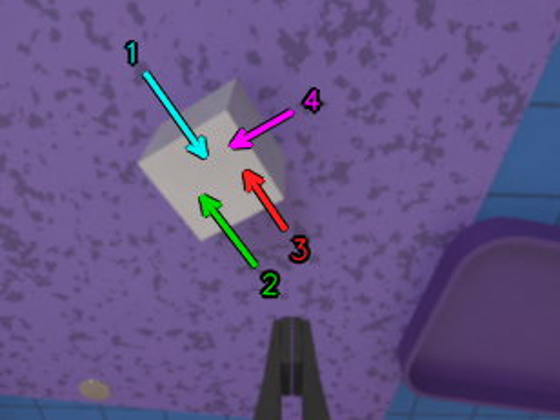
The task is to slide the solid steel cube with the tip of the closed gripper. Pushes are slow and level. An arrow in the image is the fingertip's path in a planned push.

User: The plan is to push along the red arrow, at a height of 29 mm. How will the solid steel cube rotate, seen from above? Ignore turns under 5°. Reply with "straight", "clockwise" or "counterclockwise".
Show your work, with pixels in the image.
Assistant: The push goes from (284, 228) to (246, 173).
In the image, it goes mostly up.
The center of mass is at (218, 159).
The push's line passes right of the center of mass.
Pushing up, right of the center of mass, turns it counterclockwise.
Answer: counterclockwise
